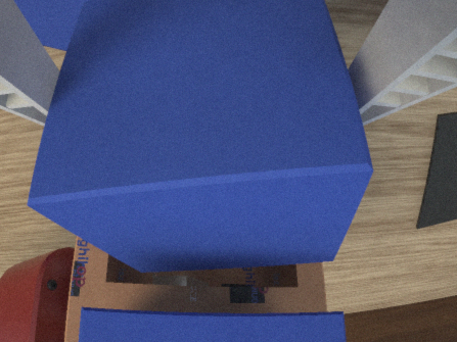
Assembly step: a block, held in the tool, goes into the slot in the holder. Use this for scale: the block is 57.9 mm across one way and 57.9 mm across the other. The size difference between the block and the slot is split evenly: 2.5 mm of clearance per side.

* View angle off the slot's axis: 29°
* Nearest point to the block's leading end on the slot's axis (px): (207, 178)
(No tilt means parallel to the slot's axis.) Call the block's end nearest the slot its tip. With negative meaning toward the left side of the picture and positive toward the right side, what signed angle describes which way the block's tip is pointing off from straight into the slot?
+16°
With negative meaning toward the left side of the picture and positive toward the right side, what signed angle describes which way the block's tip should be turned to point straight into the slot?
-16°
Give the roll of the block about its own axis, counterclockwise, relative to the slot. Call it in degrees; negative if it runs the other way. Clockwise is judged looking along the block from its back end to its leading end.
0
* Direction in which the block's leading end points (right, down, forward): [0.20, 0.34, 0.92]
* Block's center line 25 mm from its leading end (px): (216, 138)
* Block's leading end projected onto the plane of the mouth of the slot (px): (225, 200)
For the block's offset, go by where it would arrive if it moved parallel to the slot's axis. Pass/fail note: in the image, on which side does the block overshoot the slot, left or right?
Right
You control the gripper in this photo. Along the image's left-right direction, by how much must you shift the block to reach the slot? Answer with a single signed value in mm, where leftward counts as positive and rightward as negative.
+7.6 mm
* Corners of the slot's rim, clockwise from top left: (126, 127), (281, 136), (298, 287), (105, 282)
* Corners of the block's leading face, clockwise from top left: (154, 121), (307, 103), (329, 259), (145, 270)
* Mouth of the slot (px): (204, 199)
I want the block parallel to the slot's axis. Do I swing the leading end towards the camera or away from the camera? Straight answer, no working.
Towards
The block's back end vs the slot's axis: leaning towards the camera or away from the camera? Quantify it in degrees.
9° towards
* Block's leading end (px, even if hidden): (231, 180)
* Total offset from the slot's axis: 7.7 mm
